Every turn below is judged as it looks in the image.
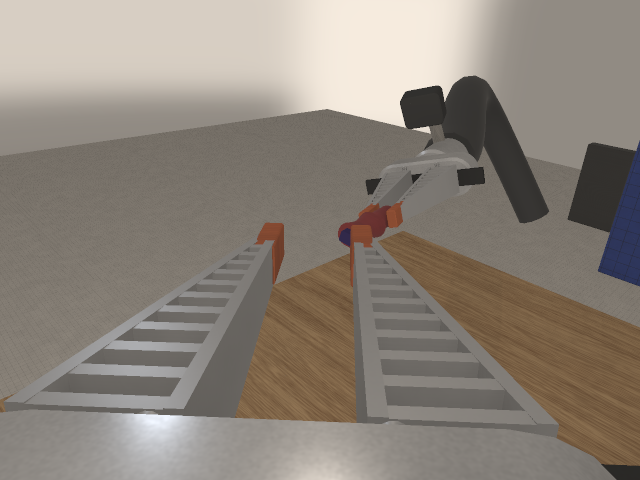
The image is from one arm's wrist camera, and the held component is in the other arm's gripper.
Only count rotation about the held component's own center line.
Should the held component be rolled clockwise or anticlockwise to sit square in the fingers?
Anticlockwise
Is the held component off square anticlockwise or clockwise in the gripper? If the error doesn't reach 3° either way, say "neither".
Clockwise
